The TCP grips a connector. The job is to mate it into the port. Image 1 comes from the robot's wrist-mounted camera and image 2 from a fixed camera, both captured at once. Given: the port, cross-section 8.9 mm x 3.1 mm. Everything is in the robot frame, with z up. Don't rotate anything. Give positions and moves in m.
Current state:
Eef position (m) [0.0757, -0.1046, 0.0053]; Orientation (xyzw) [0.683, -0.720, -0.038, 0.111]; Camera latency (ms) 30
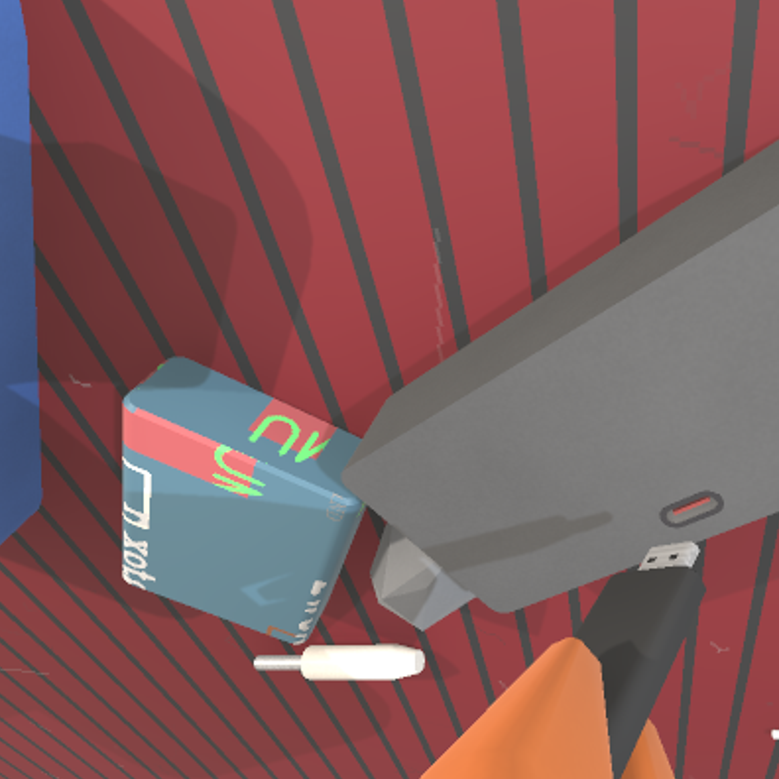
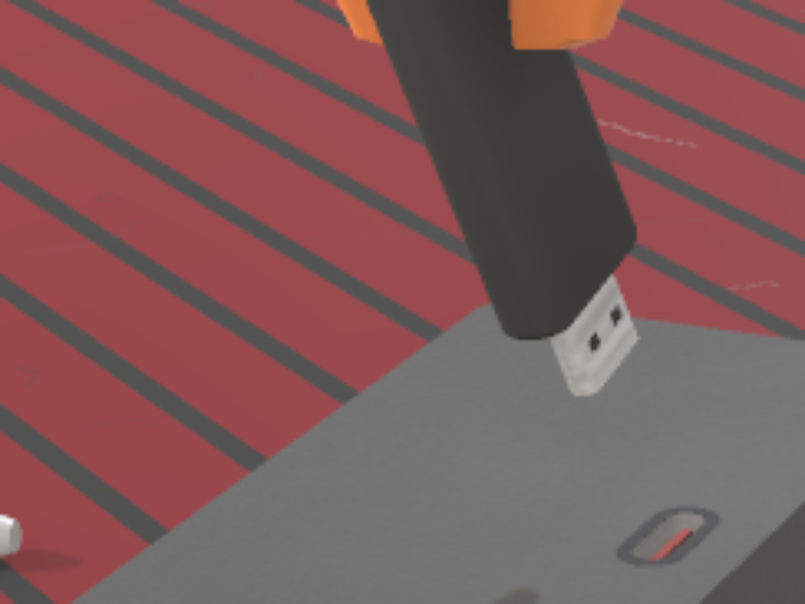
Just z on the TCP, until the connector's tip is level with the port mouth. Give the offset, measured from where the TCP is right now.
[0.0000, 0.0000, -0.0128]
